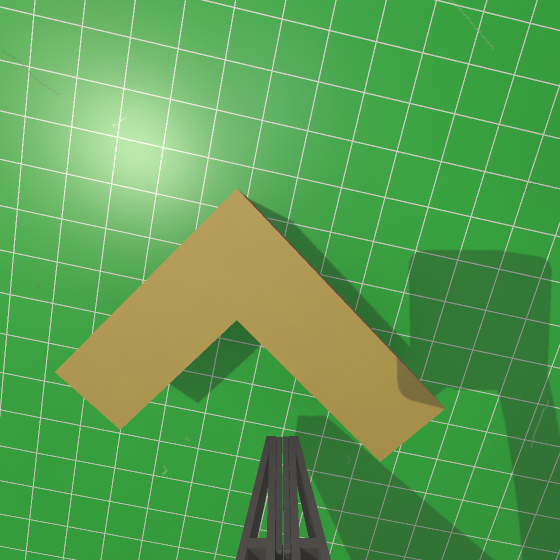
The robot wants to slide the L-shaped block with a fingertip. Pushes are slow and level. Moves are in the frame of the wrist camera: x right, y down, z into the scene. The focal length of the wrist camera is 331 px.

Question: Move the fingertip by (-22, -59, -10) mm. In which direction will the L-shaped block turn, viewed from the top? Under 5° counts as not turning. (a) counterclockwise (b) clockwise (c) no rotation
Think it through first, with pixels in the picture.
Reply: The push goes from (282, 448) to (200, 250).
In the picture, it goes mostly up.
The center of mass is at (256, 321). Projected to the push's height, it's at (255, 327).
The push's line passes left of the center of mass.
Pushing up, left of the center of mass, turns it clockwise.
Answer: b
